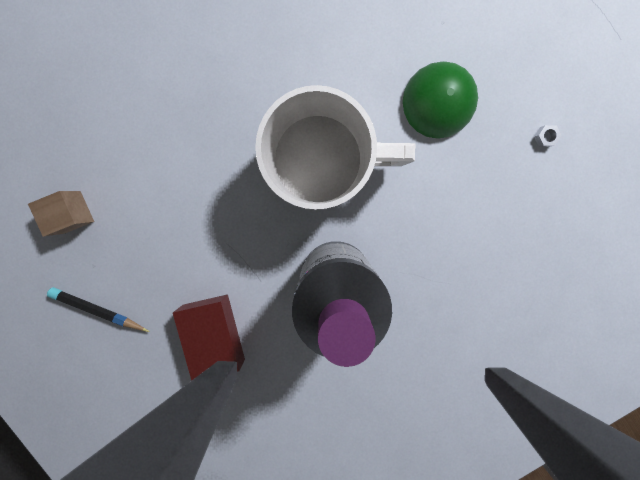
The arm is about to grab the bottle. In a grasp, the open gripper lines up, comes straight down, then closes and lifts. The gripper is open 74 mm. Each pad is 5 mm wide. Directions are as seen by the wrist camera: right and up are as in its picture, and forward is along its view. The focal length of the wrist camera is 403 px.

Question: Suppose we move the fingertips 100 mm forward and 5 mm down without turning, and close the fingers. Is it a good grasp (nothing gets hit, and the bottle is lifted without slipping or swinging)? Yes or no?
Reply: Yes

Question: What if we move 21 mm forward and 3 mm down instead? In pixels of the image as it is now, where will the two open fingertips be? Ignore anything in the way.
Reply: (249, 359) and (460, 364)

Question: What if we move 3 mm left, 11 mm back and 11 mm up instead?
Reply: (216, 342) and (489, 349)

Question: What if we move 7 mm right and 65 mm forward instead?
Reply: (280, 323) and (442, 327)

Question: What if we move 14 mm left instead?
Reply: (192, 368) and (439, 374)

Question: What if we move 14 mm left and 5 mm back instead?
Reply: (186, 374) and (444, 380)

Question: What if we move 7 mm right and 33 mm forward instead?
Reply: (273, 341) and (468, 345)

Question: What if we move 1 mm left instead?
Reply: (234, 368) and (482, 374)
